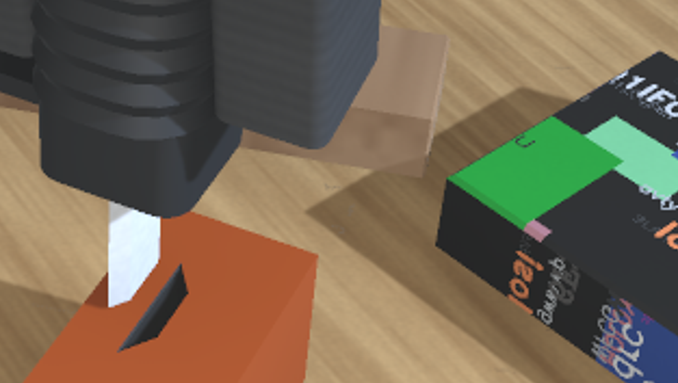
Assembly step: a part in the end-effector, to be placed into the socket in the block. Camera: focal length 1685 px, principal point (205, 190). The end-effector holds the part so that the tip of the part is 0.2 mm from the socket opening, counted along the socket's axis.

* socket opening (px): (161, 310)
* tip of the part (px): (138, 278)
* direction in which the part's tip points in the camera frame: [-0.05, 0.75, 0.66]
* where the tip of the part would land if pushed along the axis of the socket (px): (138, 280)
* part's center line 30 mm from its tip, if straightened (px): (140, 28)
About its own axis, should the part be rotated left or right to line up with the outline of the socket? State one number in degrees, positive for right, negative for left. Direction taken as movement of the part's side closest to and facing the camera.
0.0
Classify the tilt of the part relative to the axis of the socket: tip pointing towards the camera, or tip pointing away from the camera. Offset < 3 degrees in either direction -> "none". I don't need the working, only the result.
none
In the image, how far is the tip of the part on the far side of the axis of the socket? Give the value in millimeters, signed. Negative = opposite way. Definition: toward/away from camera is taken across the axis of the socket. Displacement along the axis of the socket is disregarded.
4.2
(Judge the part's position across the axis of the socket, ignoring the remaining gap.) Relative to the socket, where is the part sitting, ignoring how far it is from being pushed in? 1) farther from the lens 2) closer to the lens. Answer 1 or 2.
1
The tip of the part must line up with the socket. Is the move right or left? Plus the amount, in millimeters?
right, 2.3 mm
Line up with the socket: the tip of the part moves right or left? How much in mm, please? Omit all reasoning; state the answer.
right, 2.3 mm
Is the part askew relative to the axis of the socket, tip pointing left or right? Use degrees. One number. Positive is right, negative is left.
-0.8
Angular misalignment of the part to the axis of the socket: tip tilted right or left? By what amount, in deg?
left, 0.8 degrees
